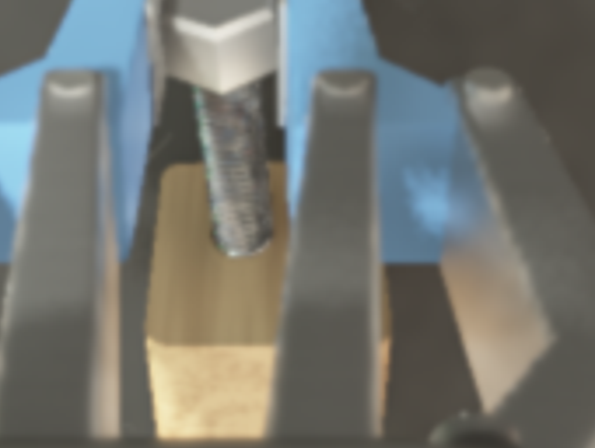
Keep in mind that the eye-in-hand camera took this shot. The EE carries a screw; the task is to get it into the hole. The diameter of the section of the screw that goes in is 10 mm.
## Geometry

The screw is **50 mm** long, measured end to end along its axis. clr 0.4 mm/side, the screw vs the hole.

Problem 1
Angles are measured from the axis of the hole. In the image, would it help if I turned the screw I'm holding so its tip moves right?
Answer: No

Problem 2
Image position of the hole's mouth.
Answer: [242, 232]

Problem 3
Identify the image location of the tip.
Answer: [244, 235]

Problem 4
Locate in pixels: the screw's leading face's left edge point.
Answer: [215, 237]

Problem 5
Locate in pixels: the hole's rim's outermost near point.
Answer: [243, 257]

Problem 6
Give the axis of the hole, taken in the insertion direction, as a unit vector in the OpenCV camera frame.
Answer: [0.01, 0.80, 0.60]

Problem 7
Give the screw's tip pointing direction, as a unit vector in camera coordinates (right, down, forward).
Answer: [0.07, 0.78, 0.62]

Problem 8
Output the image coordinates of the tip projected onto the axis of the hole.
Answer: [242, 225]

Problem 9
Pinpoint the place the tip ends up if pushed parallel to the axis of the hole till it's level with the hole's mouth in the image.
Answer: [244, 243]

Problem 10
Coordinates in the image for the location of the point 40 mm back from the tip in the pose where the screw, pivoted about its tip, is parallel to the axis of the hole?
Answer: [238, 43]

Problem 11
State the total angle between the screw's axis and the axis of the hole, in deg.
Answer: 3°
